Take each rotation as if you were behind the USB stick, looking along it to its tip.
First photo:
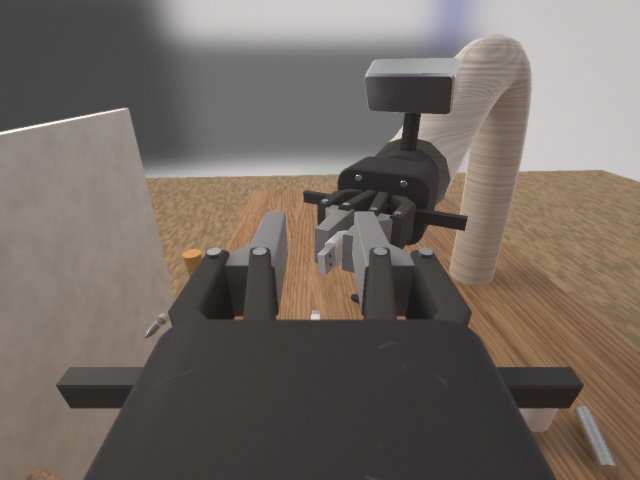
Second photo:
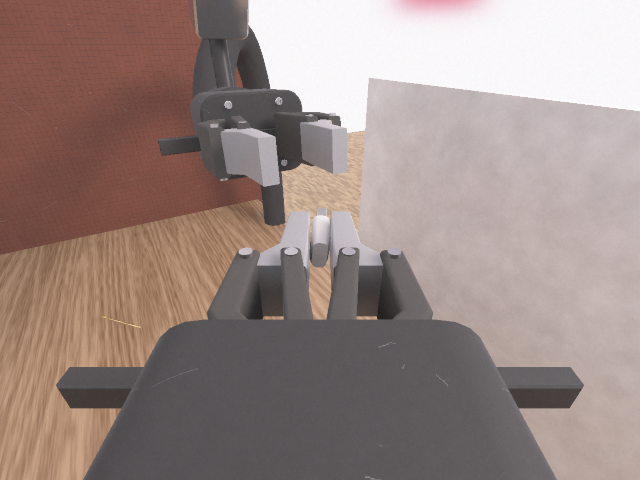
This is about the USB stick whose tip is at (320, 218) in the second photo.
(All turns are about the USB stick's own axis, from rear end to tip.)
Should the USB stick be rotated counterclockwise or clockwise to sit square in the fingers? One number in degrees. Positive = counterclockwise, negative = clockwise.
6
